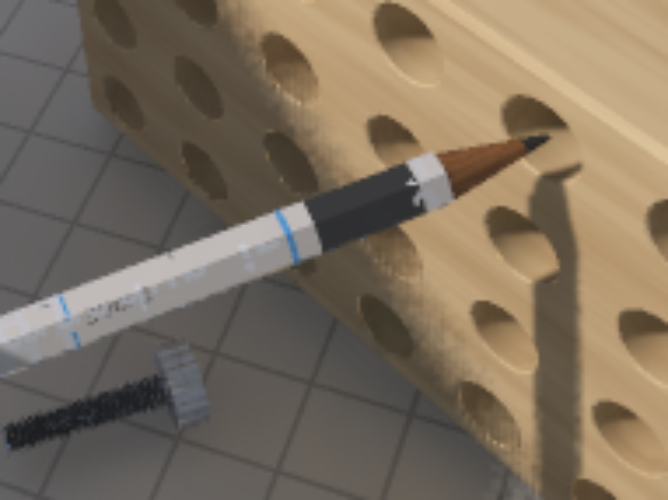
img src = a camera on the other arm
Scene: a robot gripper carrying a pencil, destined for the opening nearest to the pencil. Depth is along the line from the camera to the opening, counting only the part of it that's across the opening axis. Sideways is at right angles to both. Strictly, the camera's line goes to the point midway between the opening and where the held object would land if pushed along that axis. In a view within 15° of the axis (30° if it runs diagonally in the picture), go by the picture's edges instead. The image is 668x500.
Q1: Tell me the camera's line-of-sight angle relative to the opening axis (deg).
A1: 56.5 degrees

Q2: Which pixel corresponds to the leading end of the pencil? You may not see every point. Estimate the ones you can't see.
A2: (549, 136)

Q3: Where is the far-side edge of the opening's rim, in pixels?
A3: (519, 157)

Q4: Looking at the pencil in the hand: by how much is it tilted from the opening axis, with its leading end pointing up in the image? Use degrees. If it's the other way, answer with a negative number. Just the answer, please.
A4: -17.3

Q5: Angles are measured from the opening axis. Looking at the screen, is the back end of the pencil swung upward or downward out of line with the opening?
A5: upward

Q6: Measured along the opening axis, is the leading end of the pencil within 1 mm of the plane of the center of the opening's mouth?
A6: yes

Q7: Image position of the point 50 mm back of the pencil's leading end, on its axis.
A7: (270, 244)

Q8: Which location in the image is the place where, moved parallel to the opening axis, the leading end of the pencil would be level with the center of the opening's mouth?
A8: (550, 135)

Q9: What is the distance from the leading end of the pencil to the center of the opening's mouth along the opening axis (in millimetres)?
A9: 0.3 mm

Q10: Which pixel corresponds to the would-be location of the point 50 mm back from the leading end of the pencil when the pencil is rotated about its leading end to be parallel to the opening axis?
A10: (335, 311)

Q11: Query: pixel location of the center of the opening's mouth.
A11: (540, 140)

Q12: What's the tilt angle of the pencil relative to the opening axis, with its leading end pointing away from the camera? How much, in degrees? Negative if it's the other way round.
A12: -14.5

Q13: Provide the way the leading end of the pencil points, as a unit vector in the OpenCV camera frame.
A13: [0.93, -0.34, 0.12]

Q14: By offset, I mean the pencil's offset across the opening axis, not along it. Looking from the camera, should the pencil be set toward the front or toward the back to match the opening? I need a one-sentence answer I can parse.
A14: It should be set toward the back.

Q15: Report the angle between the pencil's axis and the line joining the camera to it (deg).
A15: 71.5 degrees
